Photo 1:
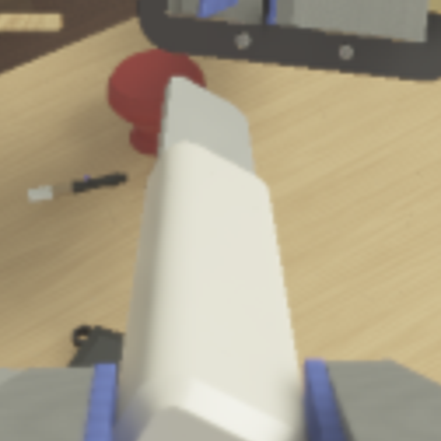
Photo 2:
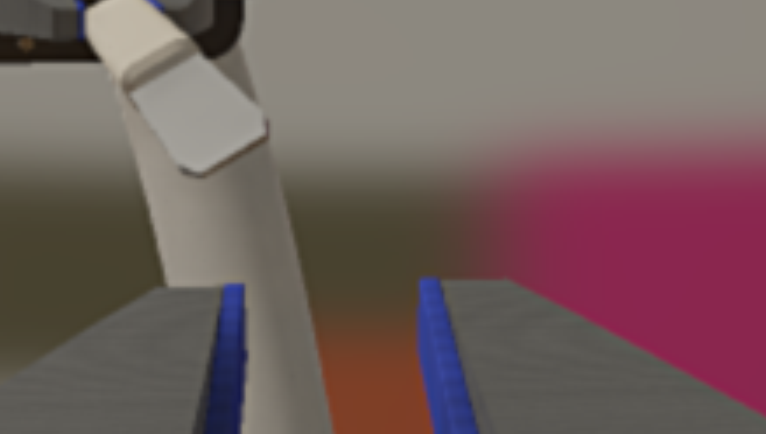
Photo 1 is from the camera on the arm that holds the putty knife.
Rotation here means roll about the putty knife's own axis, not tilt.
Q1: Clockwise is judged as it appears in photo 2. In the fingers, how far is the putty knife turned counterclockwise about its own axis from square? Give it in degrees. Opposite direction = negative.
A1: 30
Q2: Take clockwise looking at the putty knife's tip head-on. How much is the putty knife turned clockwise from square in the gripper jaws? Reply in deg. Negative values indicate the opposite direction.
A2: -30
